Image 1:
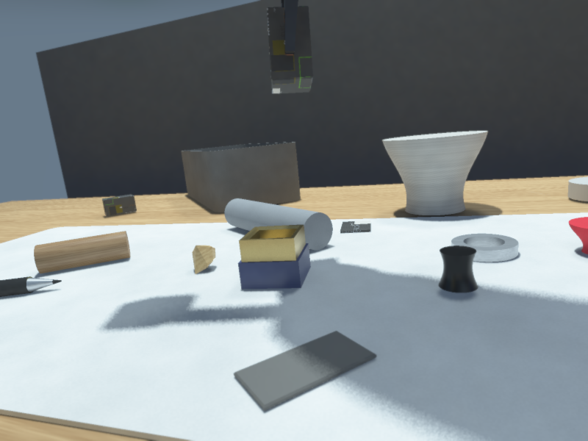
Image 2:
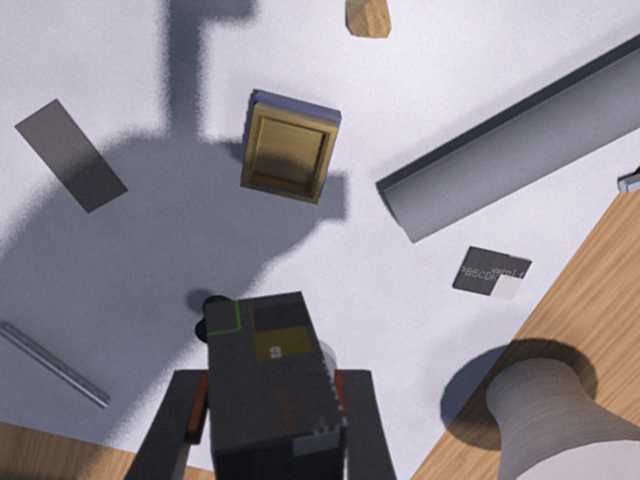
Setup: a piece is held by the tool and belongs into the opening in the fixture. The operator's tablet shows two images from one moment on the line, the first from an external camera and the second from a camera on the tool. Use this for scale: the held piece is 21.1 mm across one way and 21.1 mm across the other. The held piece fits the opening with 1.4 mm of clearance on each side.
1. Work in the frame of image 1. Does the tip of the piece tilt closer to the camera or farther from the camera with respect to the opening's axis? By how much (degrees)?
Closer, 14 degrees

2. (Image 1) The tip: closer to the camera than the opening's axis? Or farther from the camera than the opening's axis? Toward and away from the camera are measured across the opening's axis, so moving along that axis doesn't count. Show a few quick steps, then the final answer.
Image 1: tip at (291, 86), opening at (272, 232)
Image 2: tip at (257, 331), opening at (287, 158)
Let g be the gap along the axis, d the offset away from image 1's camera, and s the offset to the right in image 1
s ≈ 18.3 mm
In image 1 it looks 75.1 mm out along the axis: 0.97 g + 0.24 d - 0.01 s = 75.1
In image 2 it looks 2.5 mm across the axis (right is positive): 0.97 d + 0.24 s = 2.5
Solving: g = 78.1 mm, d = -2.0 mm
=> Closer

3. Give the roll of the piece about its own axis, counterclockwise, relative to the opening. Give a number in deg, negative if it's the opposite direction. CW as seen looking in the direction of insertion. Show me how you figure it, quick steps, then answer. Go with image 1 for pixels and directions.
Across its tip, its midline runs from (272, 87) to (310, 85)
Matched to the opening, that would run from (273, 89) to (310, 83)
So it's rolled about 14° counterclockwise
=> 14
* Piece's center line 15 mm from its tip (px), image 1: (289, 58)
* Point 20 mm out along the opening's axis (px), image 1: (269, 197)
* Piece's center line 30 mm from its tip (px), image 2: (277, 443)
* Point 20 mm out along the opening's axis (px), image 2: (283, 176)
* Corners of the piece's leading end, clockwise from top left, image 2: (209, 303), (298, 291), (299, 355), (219, 369)
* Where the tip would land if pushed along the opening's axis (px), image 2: (283, 203)
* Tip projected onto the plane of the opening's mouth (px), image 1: (304, 229)

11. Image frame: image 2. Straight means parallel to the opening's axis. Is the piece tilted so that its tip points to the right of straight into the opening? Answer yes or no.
no
